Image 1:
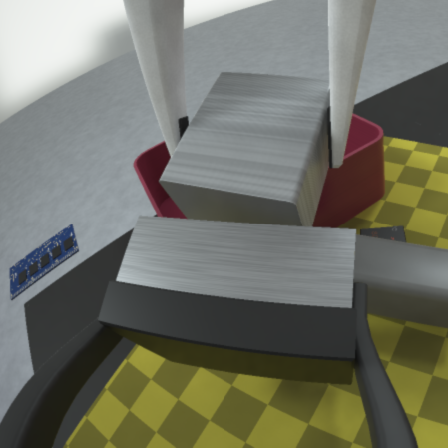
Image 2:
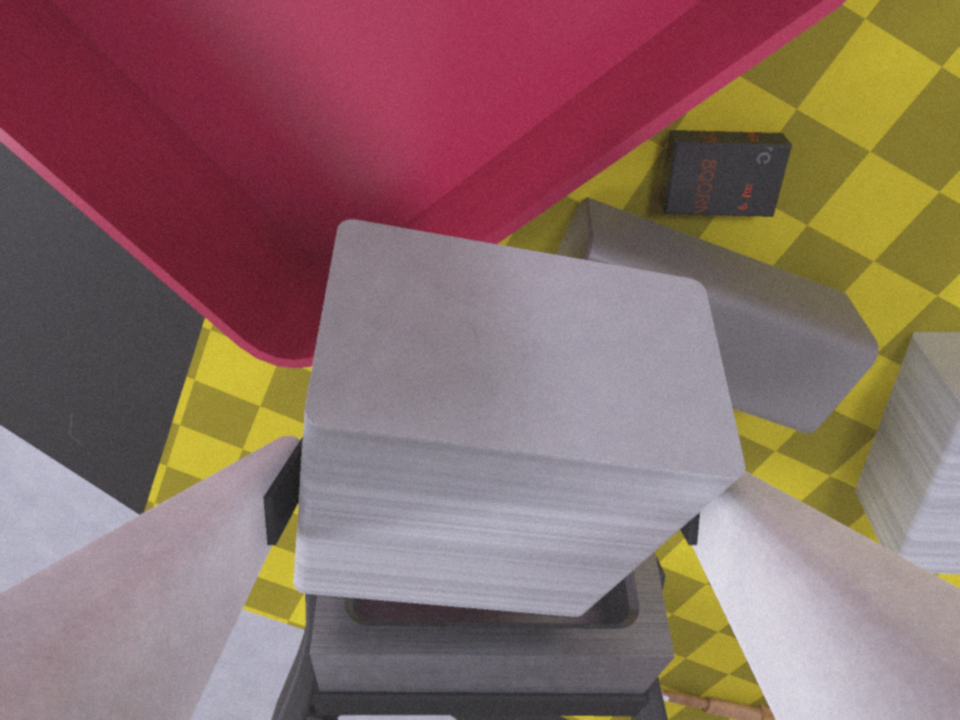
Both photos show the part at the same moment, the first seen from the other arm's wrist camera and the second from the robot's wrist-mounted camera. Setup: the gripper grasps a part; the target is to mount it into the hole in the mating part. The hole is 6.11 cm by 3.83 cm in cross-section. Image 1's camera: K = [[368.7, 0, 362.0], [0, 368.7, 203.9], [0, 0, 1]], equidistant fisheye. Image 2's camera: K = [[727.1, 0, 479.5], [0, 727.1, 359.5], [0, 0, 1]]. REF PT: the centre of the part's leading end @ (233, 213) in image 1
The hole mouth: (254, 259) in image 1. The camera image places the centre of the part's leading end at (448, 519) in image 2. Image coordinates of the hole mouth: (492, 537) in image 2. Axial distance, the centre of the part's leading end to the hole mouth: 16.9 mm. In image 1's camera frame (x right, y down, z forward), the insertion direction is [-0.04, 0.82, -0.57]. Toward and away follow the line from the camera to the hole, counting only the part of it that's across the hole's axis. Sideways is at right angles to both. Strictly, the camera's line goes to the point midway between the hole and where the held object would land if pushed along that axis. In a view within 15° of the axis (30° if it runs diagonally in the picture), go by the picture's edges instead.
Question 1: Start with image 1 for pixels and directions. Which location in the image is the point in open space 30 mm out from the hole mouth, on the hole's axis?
(267, 195)

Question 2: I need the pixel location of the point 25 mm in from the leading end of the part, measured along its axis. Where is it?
(253, 163)

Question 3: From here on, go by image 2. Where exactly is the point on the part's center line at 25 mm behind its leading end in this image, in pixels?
(474, 465)

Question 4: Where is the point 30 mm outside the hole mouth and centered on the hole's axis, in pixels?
(507, 468)

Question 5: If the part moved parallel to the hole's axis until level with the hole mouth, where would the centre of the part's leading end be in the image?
(443, 555)

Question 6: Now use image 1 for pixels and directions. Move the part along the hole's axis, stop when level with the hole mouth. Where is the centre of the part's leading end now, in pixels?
(224, 251)

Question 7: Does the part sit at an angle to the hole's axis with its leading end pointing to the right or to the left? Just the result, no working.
left

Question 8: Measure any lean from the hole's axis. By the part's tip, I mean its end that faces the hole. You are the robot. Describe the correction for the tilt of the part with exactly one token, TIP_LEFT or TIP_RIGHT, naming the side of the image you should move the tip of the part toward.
TIP_RIGHT

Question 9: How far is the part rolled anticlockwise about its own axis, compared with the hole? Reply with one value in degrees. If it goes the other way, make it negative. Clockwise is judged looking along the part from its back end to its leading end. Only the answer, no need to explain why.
-1

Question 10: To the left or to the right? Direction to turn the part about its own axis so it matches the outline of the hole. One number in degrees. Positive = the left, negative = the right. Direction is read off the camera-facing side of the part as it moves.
-1

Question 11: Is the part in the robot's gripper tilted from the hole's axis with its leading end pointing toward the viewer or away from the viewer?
away

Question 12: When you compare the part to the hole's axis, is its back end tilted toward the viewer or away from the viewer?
toward

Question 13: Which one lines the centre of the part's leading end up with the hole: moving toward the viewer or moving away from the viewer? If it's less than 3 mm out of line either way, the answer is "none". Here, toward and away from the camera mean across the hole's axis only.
none

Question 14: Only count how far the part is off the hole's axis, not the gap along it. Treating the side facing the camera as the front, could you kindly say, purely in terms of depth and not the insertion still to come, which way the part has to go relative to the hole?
Toward the back

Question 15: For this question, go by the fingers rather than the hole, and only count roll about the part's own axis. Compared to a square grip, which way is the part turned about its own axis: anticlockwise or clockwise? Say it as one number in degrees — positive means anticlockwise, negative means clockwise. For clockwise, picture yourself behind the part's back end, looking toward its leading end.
-1

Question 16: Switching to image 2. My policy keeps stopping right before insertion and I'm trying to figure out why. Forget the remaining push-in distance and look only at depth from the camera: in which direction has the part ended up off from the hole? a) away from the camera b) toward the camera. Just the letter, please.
b

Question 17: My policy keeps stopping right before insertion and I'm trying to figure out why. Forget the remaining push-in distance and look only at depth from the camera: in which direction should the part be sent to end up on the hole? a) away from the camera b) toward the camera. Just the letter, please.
a
